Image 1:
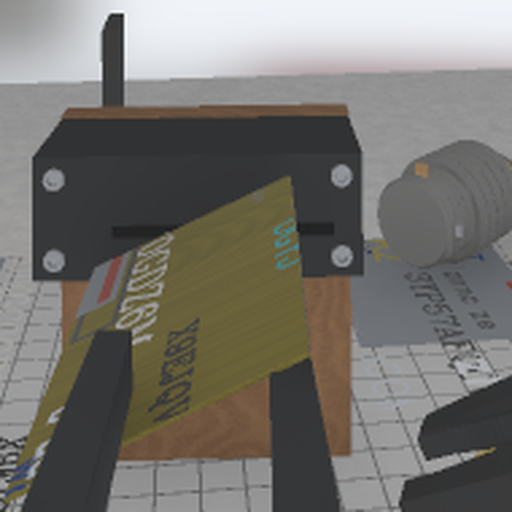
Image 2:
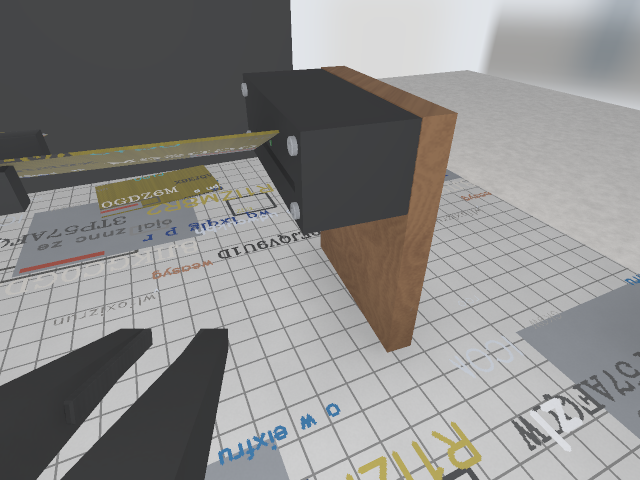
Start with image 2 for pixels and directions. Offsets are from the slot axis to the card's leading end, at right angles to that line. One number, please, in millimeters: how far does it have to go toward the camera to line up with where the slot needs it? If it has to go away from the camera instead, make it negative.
+6.2 mm
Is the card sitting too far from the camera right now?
Yes
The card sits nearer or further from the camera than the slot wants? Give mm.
Further, 6.2 mm.
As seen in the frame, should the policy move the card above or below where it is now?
Below
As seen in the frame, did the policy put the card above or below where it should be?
Above
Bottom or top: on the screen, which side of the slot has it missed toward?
top
